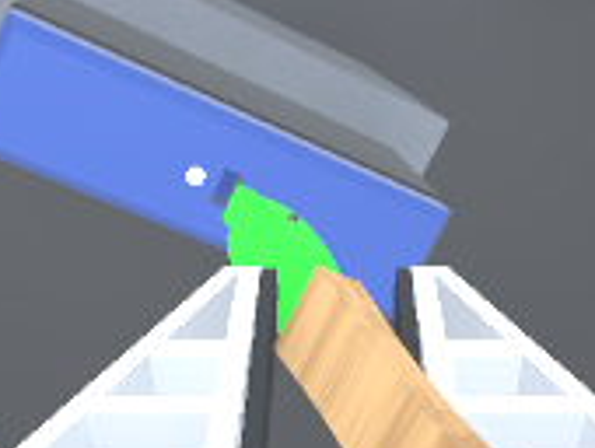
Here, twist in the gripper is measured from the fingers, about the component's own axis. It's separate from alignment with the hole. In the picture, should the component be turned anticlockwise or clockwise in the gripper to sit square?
anticlockwise
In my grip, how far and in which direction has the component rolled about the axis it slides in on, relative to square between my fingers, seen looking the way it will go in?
29° clockwise
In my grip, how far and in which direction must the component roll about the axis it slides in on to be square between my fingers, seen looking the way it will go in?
29° counterclockwise
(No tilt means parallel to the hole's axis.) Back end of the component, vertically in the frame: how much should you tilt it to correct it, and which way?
6°, up
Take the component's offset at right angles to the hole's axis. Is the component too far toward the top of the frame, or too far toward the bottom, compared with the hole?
Too far toward the top
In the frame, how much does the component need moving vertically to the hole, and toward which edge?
1.3 mm, toward the bottom edge
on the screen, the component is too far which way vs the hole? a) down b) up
b
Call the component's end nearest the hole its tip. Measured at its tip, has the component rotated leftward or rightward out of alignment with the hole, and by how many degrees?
Leftward, 10°
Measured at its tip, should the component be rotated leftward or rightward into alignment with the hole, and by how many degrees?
Rightward, 10°
